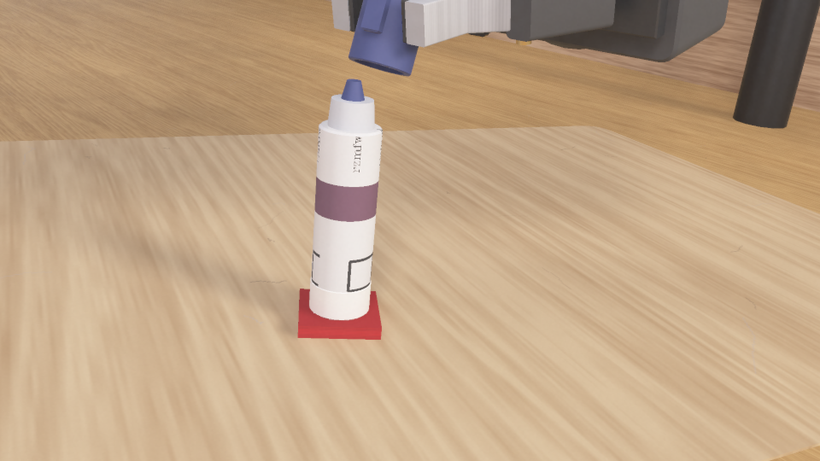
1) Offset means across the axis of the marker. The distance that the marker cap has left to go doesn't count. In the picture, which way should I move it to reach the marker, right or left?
left

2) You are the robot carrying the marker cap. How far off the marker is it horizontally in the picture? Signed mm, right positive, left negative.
+6.8 mm

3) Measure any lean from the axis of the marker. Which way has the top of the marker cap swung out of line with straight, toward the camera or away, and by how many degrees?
Away from the camera, 14°

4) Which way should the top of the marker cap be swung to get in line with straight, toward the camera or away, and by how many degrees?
Toward the camera, 14°

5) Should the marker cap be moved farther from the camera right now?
No

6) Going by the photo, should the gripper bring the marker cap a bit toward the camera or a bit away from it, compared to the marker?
A bit toward the camera, 6.8 mm.

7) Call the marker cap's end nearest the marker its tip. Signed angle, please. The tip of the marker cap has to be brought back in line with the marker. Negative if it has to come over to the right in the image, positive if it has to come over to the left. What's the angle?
-11°

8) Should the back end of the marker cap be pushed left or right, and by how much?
Left, 11°
